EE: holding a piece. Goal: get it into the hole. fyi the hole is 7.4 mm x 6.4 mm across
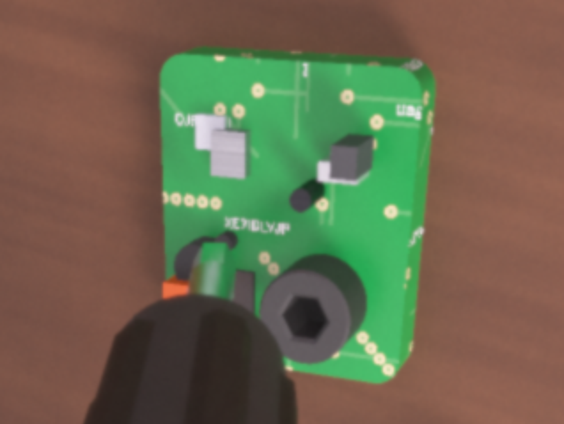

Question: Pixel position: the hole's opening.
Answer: (303, 318)
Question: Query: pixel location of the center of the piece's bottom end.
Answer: (215, 260)
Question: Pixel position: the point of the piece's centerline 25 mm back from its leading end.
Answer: (205, 321)
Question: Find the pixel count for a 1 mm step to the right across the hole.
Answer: 6.2
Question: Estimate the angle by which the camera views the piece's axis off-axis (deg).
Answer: 18.5
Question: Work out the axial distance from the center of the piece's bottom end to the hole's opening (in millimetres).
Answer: 1.2
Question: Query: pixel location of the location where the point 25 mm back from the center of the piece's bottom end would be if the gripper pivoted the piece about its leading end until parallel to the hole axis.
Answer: (141, 314)
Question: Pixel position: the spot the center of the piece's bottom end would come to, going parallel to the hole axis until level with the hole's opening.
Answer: (218, 258)
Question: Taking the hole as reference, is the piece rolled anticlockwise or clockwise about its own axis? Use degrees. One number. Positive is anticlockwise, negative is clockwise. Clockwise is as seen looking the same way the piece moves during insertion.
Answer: 0.0
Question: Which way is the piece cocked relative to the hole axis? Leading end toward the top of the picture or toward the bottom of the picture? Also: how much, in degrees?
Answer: 0.4° up
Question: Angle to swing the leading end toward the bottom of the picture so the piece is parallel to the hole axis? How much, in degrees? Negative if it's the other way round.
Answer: 0.4
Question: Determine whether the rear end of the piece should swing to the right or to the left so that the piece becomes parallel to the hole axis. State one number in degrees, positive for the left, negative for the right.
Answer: 20.9
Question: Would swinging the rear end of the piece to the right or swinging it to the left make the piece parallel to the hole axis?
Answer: Left
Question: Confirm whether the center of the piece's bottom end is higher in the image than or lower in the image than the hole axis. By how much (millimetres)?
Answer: 7.4 mm higher
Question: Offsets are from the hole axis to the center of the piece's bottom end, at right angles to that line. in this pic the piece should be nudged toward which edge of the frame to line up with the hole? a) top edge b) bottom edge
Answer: b
